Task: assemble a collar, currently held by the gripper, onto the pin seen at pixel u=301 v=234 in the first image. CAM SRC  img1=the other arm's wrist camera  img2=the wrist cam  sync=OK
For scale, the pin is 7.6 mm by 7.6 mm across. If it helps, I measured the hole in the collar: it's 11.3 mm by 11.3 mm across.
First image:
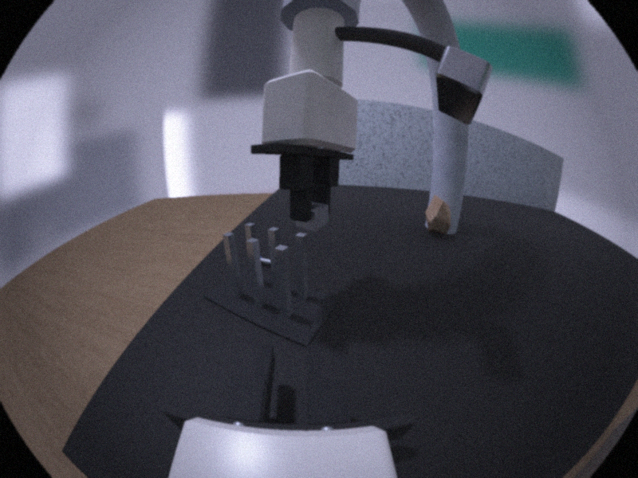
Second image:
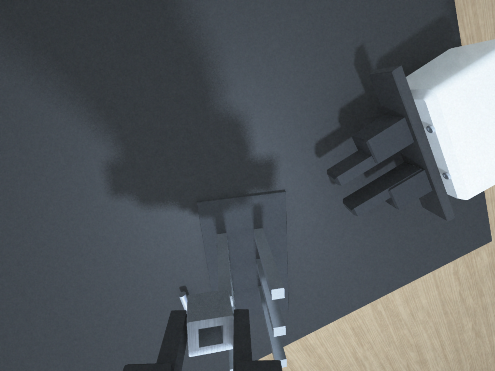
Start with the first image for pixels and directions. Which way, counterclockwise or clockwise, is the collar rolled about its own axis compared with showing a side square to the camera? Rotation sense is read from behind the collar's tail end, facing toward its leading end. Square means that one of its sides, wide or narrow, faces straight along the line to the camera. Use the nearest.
clockwise
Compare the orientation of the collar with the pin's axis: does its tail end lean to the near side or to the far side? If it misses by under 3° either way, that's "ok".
near side
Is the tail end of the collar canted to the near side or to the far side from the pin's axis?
near side
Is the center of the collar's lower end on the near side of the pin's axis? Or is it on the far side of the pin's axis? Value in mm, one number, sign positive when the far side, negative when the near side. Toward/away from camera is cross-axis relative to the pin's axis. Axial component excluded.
5
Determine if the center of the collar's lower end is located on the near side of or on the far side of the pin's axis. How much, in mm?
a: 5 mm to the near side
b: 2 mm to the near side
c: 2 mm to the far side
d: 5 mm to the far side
d
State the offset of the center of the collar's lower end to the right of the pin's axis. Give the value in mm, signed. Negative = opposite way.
9
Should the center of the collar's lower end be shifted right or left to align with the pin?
left
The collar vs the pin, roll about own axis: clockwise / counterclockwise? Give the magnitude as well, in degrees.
clockwise, 7°
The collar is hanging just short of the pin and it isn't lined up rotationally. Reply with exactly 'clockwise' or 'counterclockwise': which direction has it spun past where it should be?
clockwise
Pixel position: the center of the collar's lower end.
[312, 224]
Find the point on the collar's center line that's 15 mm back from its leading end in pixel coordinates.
[311, 208]
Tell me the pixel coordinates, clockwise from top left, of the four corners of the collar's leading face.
[295, 226], [309, 218], [328, 222], [315, 231]
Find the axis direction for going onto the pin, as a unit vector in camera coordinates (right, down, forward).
[-0.02, 0.92, 0.39]
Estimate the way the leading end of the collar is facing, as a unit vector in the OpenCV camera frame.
[0.01, 0.88, 0.48]
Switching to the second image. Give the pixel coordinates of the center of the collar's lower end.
[208, 307]
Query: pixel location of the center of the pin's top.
[226, 302]
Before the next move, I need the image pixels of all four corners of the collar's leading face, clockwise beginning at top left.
[187, 294], [228, 288], [228, 320], [189, 326]
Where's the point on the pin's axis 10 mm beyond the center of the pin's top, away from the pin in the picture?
[226, 317]
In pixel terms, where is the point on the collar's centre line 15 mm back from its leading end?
[210, 332]
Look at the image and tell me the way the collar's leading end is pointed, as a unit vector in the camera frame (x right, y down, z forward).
[-0.22, -0.31, 0.92]
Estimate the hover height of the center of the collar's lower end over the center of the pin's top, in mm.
7 mm
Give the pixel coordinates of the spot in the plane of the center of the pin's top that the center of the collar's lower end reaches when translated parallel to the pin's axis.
[208, 296]
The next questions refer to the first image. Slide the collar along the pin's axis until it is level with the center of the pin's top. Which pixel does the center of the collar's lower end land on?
[312, 232]
